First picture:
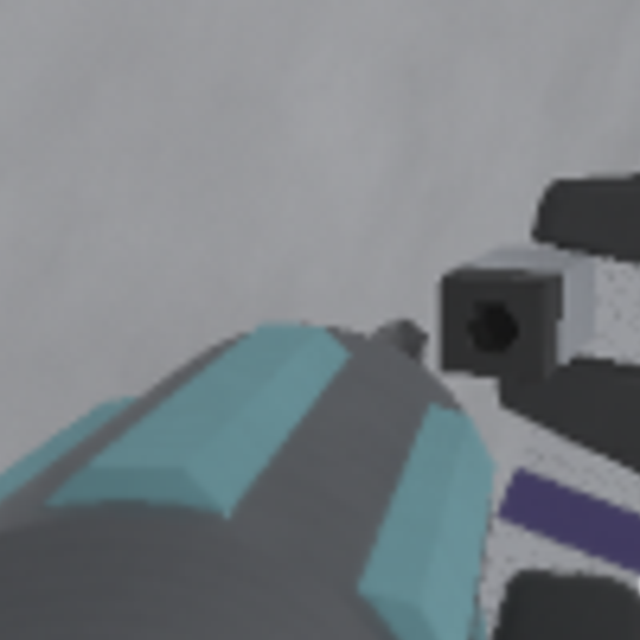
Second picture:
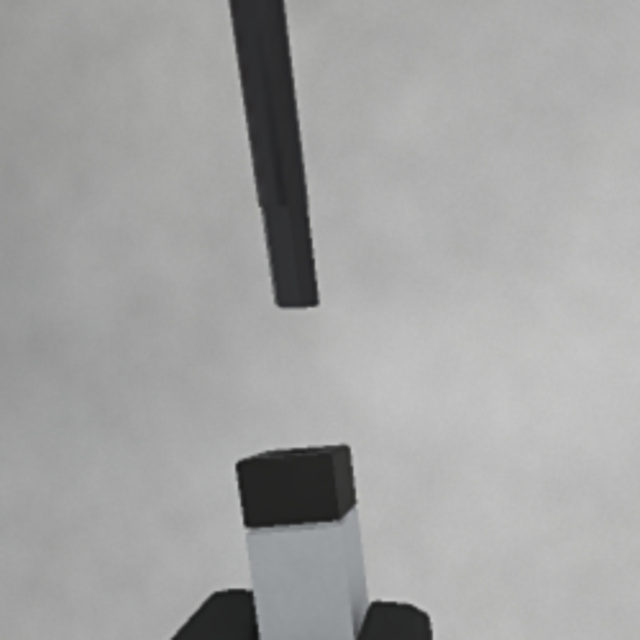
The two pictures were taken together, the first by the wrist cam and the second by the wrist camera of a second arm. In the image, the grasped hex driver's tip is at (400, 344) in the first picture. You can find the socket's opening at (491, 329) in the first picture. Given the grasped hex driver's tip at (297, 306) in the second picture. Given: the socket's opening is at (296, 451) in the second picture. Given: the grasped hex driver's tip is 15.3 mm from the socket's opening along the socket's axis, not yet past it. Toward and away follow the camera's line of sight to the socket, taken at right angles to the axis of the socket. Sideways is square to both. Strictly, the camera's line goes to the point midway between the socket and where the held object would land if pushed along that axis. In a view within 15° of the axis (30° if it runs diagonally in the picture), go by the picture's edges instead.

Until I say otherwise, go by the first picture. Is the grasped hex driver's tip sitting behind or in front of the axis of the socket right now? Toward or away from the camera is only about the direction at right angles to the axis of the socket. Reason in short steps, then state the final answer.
The first picture: tip at (400, 344), socket at (491, 329)
The second picture: tip at (297, 306), socket at (296, 451)
Let g be the gap along the axis, d the offset away from the first picture's camera, and s the offset downward in the first picture
s ≈ -3.0 mm
In the first picture it looks 7.0 mm out along the axis: 0.31 g + 0.95 d + 0.03 s = 7.0
In the second picture it looks 15.6 mm out along the axis: 1.0 g + 0.07 d - 0.03 s = 15.6
Solving: g = 15.3 mm, d = 2.5 mm
So: Behind
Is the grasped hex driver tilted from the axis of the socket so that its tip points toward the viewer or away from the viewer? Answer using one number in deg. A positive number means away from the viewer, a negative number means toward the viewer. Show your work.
If it were straight, the grasped hex driver would be seen about 21° from end-on
It's seen about 10° from end-on
Its tail end leans 21 - 10 = 11° toward the viewer, so its tip points away from the viewer
So: 11
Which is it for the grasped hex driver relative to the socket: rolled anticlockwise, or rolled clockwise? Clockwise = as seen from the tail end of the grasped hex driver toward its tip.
Anticlockwise
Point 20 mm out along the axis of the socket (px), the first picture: (427, 370)
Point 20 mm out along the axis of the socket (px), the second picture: (271, 256)
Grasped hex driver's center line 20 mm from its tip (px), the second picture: (269, 95)
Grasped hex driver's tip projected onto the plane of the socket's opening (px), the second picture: (314, 447)
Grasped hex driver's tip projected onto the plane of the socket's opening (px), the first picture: (452, 315)
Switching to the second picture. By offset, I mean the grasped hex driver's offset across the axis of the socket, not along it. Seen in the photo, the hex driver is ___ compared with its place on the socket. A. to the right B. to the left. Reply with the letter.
A
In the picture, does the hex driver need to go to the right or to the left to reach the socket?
It needs to go to the left.
